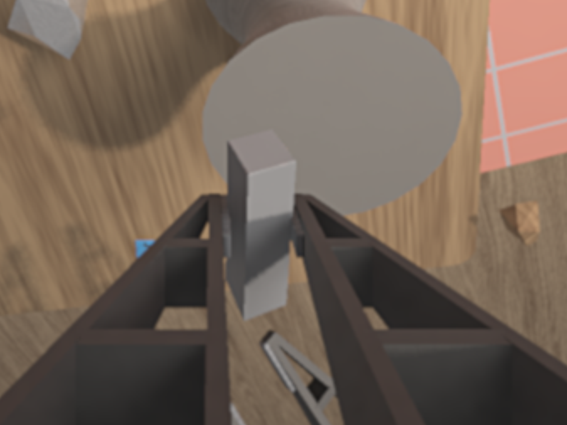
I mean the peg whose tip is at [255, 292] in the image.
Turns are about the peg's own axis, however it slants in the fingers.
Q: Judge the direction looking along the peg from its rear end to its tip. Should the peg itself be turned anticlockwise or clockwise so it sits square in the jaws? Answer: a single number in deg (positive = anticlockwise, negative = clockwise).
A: -21
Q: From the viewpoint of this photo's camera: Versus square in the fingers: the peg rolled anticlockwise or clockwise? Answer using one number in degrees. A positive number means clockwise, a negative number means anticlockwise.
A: -21
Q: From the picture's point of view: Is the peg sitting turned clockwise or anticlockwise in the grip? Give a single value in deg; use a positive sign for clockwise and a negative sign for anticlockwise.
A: -21
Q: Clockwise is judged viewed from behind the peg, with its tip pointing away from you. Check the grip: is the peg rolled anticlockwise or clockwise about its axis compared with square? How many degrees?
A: Anticlockwise, 21°
